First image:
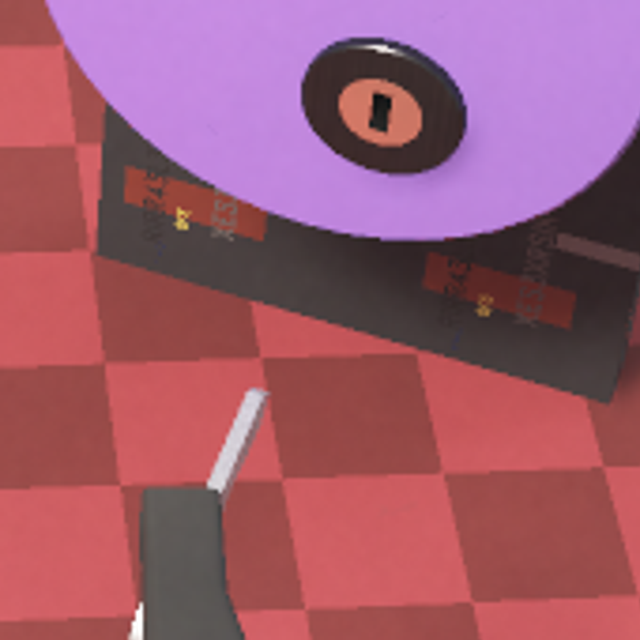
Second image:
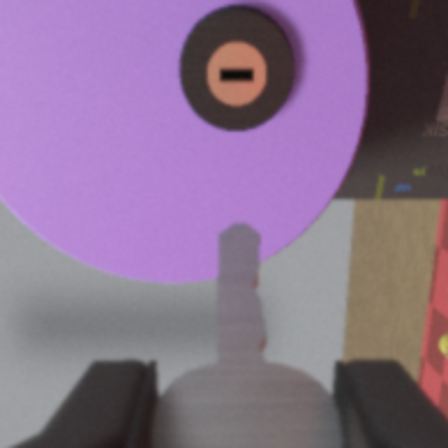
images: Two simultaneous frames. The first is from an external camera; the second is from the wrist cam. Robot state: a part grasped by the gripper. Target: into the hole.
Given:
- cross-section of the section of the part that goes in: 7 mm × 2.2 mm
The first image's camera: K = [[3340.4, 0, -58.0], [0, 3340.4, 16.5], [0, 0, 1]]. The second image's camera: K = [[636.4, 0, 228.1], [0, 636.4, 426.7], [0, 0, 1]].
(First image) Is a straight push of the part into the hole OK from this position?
Yes. It's lined up and straight, so push it straight in.
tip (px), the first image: (260, 394)
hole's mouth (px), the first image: (380, 112)
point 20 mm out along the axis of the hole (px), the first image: (343, 198)
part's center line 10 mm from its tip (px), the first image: (238, 445)
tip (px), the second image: (240, 229)
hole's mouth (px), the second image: (236, 74)
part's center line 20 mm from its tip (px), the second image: (242, 311)
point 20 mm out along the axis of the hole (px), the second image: (237, 114)
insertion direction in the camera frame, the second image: [0.00, -0.76, 0.65]
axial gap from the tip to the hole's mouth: 6.16 cm
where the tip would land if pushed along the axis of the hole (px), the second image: (236, 73)
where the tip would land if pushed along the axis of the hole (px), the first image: (382, 112)
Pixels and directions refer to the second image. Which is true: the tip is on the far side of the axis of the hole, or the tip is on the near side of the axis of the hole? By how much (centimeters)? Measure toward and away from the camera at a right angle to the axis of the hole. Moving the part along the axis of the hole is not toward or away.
0.03 cm to the near side
